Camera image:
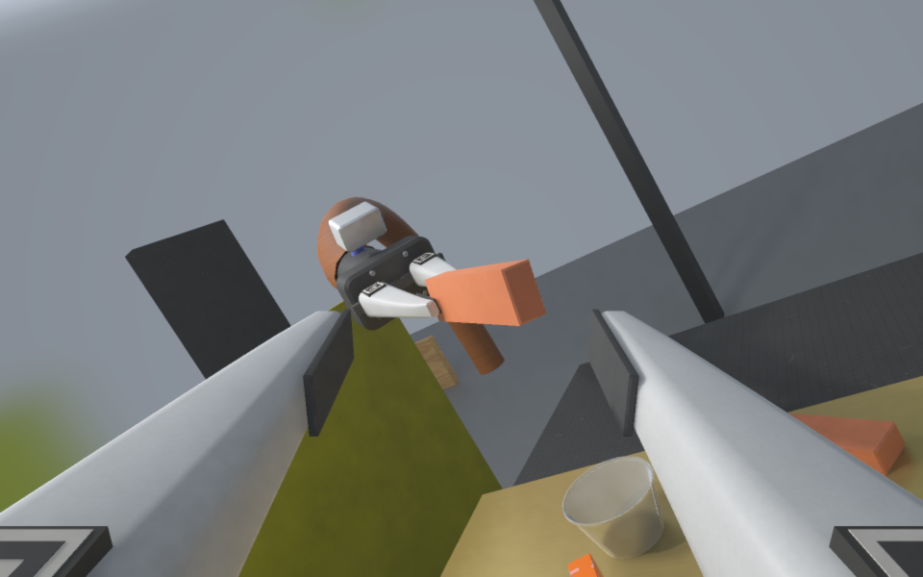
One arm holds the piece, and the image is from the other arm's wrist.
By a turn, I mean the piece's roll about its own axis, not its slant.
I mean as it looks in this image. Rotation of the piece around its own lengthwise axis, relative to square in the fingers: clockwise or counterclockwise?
clockwise
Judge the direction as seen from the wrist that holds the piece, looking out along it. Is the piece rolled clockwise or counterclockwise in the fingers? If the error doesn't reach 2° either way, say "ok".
counterclockwise
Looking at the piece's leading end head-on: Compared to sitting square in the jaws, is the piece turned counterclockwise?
no
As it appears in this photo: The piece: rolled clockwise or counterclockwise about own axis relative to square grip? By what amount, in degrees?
clockwise, 11°
